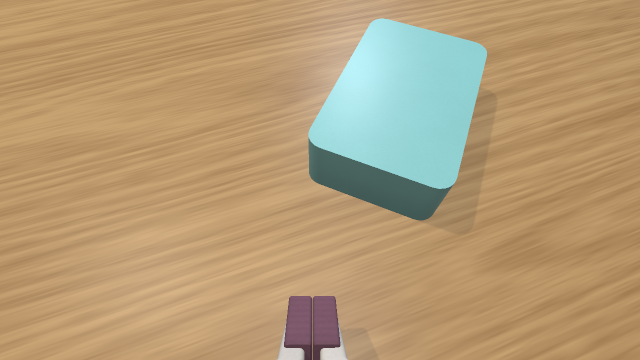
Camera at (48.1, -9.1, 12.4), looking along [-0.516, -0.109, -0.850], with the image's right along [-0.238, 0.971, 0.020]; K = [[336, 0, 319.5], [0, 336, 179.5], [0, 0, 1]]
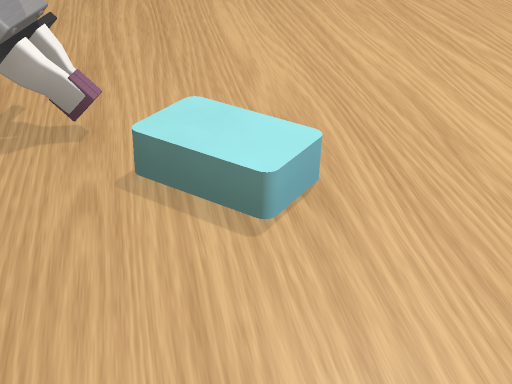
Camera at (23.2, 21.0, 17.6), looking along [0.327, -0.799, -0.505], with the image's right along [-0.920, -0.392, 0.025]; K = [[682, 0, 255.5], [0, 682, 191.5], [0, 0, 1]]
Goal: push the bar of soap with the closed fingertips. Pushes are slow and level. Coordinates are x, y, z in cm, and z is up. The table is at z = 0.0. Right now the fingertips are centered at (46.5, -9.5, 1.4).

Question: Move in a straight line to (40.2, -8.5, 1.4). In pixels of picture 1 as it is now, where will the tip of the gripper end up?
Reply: (377, 166)

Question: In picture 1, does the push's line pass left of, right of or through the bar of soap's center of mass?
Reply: Through it

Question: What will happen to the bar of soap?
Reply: It slides along with almost no turn.

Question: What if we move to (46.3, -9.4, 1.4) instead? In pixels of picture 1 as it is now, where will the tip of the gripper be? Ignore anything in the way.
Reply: (315, 319)

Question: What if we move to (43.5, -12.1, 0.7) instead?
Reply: (266, 227)

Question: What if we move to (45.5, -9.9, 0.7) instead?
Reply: (308, 294)

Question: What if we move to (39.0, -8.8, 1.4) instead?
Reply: (372, 141)
